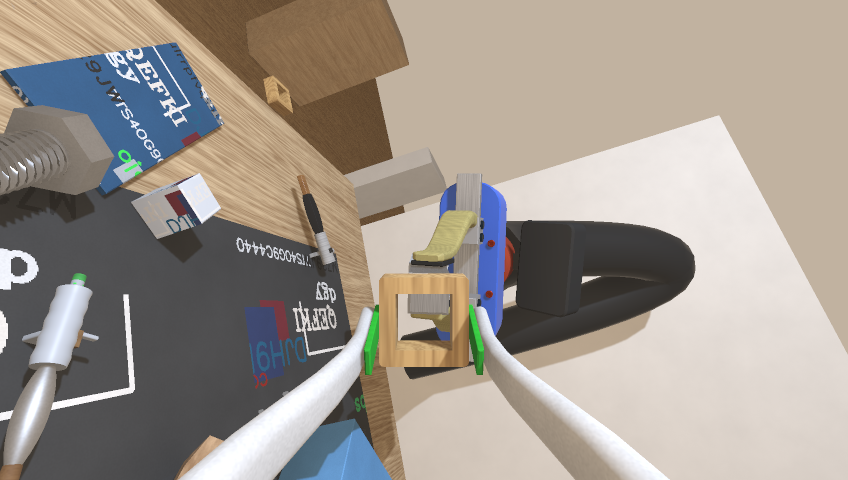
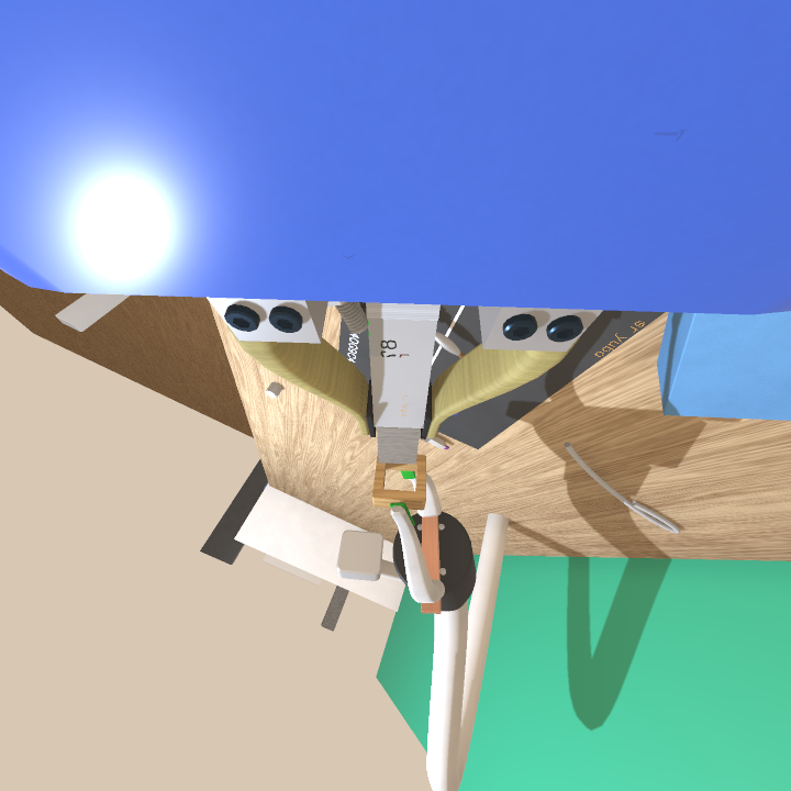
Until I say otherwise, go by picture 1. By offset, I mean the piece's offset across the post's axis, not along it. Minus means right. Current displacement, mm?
1.9 mm
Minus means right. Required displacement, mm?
-1.9 mm
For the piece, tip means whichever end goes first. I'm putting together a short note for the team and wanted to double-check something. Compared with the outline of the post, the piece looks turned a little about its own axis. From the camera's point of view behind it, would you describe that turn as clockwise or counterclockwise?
Counterclockwise
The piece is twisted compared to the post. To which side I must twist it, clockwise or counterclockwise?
Clockwise
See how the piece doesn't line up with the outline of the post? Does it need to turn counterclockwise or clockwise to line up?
clockwise
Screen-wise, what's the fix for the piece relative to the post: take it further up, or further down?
Take it further up on the screen.
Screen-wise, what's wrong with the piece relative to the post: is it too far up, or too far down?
It's too far down on the screen.
